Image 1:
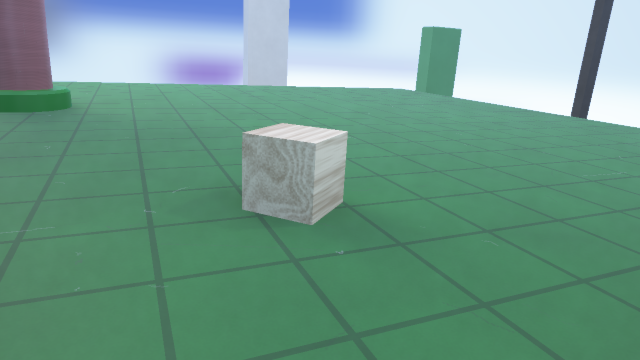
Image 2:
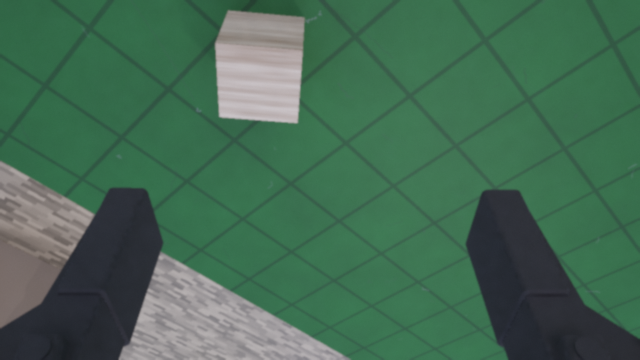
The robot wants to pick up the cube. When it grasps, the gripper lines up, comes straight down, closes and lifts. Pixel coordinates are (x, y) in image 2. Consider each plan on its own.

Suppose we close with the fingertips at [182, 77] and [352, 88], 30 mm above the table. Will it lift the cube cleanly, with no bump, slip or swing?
Yes

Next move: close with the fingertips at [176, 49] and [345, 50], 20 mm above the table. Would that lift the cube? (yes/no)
yes

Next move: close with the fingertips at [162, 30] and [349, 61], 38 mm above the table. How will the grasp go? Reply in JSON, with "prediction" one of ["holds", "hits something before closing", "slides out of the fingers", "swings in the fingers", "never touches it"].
{"prediction": "never touches it"}

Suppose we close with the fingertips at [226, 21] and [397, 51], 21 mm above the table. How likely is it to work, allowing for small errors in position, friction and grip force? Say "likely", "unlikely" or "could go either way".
unlikely

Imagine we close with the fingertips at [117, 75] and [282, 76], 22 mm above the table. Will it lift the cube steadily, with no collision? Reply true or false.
false
